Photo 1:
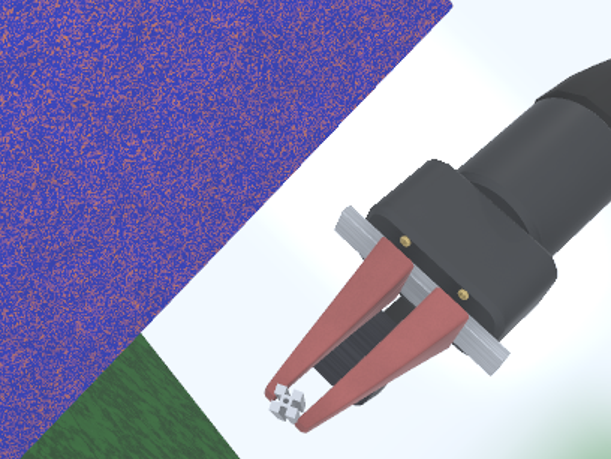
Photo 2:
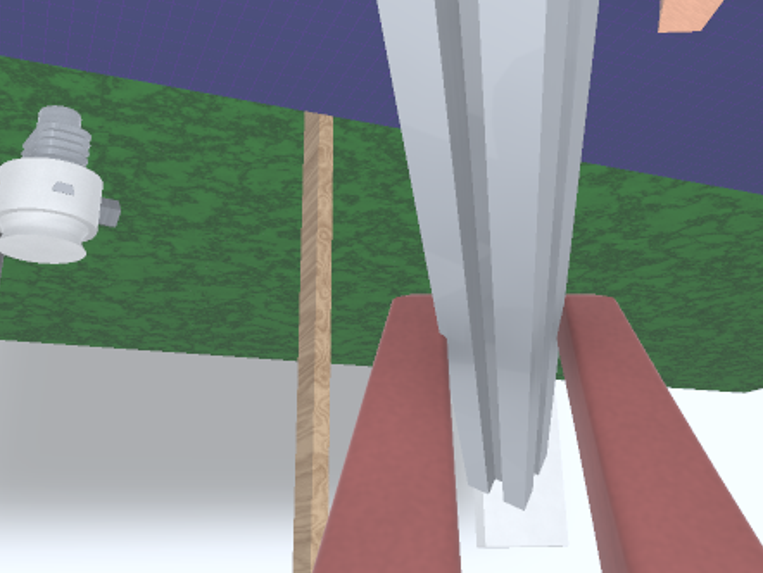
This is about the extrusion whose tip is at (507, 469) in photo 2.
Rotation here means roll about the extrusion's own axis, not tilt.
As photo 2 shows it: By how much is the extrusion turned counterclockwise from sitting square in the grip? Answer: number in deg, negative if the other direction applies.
-25.9
